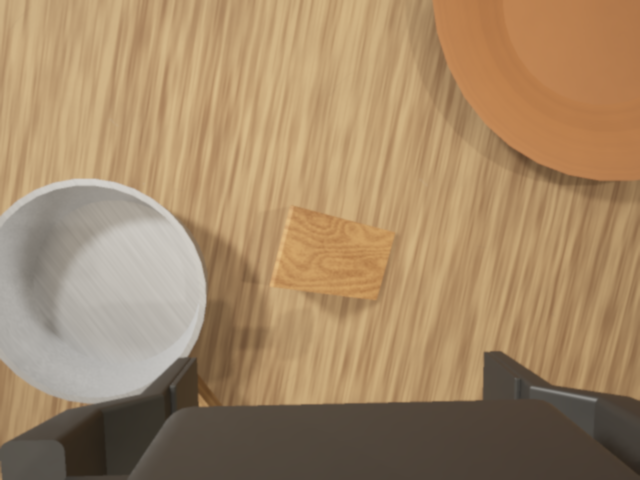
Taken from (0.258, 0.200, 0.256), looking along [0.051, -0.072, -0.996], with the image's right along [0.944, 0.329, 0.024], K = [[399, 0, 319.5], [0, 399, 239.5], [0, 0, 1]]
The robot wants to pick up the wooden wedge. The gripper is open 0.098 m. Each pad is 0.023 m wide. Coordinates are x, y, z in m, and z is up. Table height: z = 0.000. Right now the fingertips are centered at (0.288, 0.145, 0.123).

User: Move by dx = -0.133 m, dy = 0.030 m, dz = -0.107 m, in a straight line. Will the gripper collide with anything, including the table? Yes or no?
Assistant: Yes

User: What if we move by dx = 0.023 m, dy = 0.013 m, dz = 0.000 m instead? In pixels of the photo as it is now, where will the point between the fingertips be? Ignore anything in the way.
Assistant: (418, 372)

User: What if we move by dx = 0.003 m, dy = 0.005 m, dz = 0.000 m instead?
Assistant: (354, 375)

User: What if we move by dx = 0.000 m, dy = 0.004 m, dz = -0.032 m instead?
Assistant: (338, 344)

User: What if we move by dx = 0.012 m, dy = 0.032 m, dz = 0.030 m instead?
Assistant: (433, 338)

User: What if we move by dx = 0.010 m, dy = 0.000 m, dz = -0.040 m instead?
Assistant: (356, 353)

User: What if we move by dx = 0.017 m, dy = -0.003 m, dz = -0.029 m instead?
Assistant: (371, 373)
